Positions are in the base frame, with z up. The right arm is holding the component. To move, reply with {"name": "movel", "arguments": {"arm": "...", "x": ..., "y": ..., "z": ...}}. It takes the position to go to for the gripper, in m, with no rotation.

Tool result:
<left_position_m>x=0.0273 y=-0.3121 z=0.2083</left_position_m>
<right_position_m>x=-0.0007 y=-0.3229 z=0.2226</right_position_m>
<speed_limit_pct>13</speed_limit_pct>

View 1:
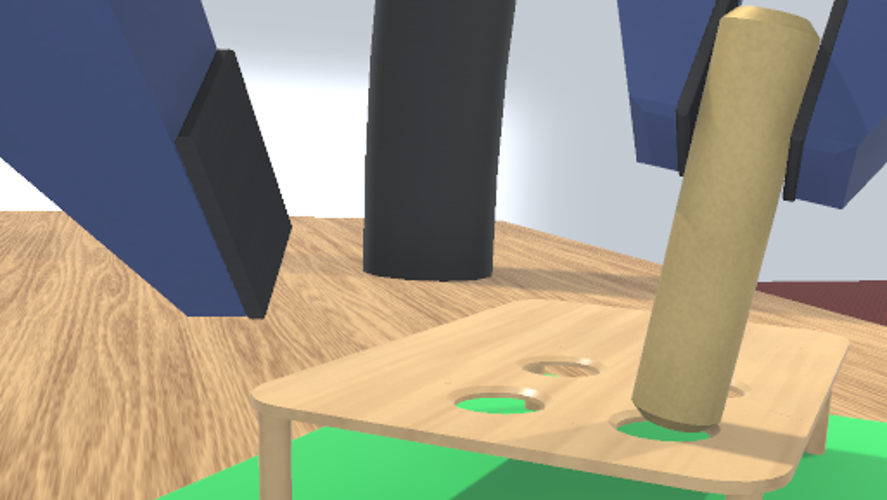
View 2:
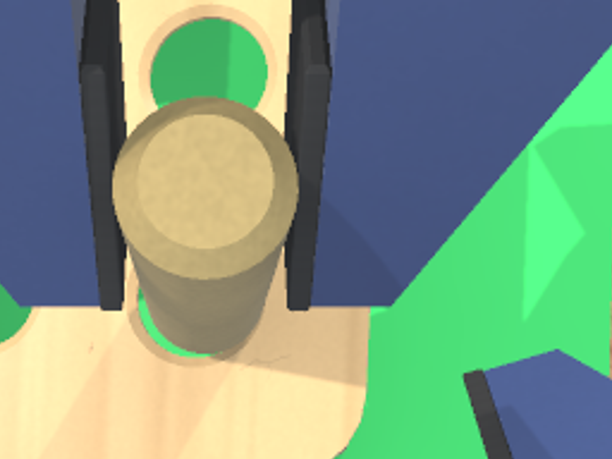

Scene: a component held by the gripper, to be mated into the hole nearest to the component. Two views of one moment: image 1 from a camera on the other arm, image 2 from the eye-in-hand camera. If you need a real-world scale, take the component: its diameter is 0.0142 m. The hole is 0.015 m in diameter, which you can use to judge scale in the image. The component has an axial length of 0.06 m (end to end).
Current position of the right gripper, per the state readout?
x=-0.0007 y=-0.3229 z=0.2226
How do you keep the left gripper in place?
{"name": "movel", "arguments": {"arm": "left", "x": 0.0273, "y": -0.3121, "z": 0.2083}}
